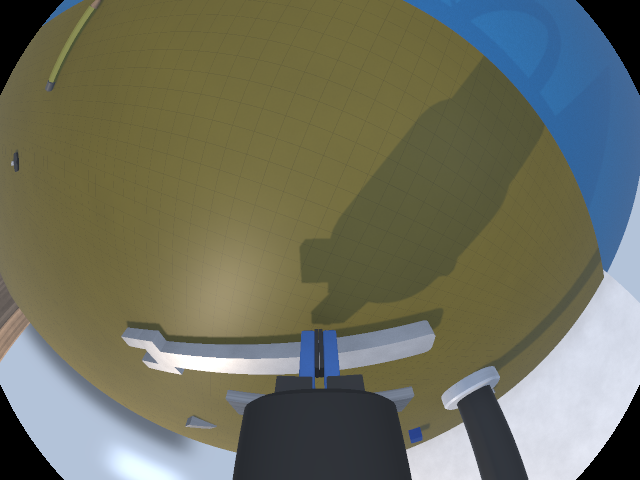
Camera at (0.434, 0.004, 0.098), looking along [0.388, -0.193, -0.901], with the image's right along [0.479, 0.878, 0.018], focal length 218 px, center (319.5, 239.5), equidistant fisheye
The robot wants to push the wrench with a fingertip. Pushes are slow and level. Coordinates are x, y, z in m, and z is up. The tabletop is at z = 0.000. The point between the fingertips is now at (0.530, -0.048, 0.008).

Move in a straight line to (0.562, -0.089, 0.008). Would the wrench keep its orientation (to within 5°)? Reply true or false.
false
